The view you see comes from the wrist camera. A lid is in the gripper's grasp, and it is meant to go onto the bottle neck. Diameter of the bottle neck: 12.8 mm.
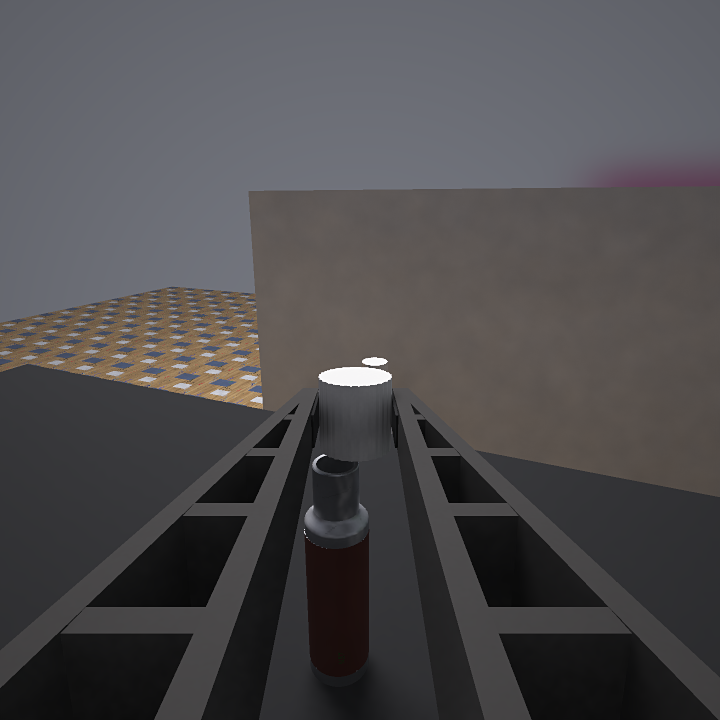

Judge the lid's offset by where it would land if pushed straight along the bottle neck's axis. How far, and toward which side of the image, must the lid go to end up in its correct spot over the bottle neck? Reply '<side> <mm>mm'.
left 5mm
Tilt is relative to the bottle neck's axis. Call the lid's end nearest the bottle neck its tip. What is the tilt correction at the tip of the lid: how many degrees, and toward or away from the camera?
5° away from the camera
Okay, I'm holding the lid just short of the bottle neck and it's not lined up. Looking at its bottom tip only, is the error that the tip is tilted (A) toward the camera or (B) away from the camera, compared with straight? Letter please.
A
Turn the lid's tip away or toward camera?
away
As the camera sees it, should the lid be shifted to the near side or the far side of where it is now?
the near side
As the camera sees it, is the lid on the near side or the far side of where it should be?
the far side
